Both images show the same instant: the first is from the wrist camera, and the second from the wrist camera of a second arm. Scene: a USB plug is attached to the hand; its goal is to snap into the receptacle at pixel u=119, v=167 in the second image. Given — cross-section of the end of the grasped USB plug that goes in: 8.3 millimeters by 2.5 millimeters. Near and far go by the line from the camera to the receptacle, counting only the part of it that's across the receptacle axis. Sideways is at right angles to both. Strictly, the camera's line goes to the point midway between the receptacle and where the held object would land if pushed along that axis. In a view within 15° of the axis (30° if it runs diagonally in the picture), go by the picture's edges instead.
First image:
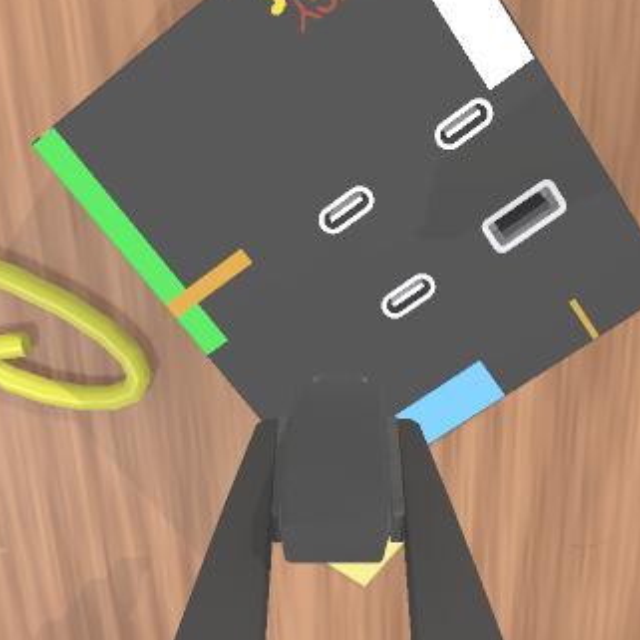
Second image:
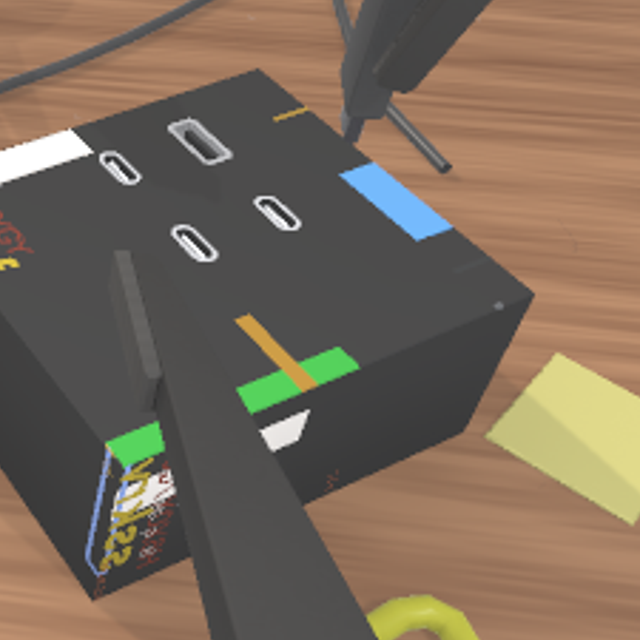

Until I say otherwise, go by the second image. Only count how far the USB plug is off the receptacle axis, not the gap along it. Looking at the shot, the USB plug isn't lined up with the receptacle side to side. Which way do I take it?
Left
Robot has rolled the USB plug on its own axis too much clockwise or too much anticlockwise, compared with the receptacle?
clockwise
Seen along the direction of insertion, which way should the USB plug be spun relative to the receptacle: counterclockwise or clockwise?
It should be spun counterclockwise.
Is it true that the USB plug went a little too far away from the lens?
No
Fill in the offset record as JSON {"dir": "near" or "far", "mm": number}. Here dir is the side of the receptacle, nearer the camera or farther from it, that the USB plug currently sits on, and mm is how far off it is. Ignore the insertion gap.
{"dir": "near", "mm": 15.0}
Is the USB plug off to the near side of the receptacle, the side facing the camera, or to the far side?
near
